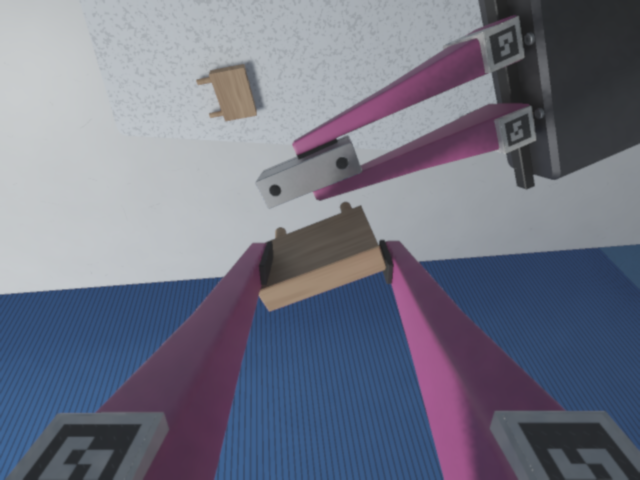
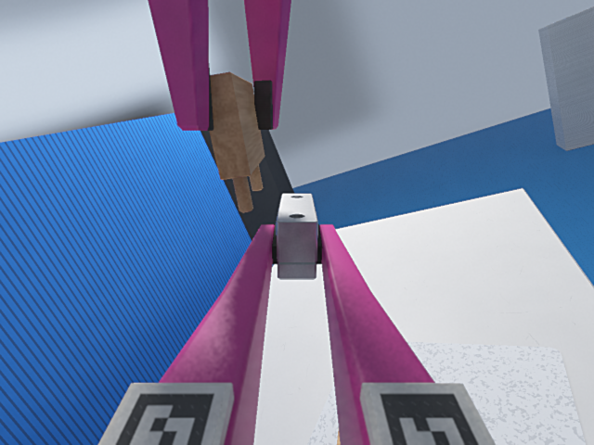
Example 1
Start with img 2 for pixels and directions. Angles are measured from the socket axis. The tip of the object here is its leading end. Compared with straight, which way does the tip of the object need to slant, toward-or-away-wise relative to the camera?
Toward the camera
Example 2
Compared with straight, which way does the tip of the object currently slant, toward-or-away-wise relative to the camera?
Away from the camera
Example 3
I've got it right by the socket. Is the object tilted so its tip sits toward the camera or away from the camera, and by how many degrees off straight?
Tip away from the camera, 2°
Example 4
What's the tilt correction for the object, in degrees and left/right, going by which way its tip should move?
8° left
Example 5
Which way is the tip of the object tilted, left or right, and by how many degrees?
Right, 8 degrees
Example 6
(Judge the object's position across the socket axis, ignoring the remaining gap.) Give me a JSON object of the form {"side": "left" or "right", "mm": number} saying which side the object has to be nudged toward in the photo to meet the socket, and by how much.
{"side": "right", "mm": 19.9}
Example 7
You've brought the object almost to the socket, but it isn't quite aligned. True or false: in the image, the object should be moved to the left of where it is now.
False
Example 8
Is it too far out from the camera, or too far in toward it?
Too far out from the camera, 7.7 mm.
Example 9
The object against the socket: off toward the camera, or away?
away
